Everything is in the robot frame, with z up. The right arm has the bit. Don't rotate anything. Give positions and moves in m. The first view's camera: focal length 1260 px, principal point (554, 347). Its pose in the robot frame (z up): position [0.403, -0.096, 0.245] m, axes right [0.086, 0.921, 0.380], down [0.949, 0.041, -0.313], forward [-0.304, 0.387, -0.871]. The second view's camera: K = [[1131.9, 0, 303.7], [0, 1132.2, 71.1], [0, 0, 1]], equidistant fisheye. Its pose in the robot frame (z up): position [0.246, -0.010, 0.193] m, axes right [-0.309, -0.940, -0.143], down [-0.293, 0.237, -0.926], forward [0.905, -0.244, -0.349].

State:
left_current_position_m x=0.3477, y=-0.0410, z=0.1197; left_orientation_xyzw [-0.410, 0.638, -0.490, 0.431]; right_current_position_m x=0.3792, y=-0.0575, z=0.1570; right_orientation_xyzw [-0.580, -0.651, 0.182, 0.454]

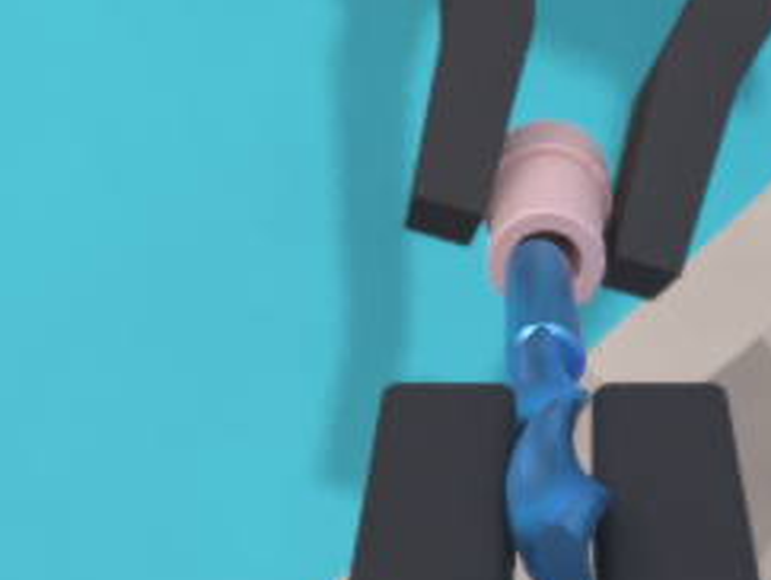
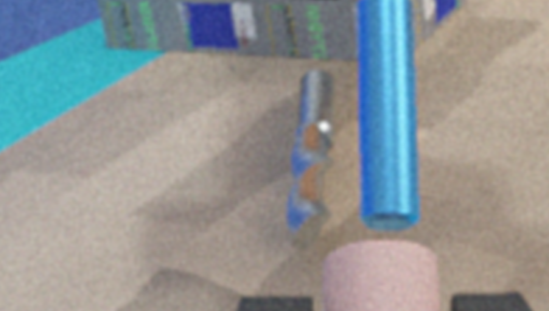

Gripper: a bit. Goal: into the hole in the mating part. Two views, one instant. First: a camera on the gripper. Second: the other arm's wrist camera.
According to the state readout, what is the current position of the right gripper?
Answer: x=0.3792, y=-0.0575, z=0.1570
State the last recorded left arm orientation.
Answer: [-0.410, 0.638, -0.490, 0.431]
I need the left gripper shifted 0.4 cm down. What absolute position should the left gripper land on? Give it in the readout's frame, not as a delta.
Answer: x=0.3477, y=-0.0410, z=0.1157
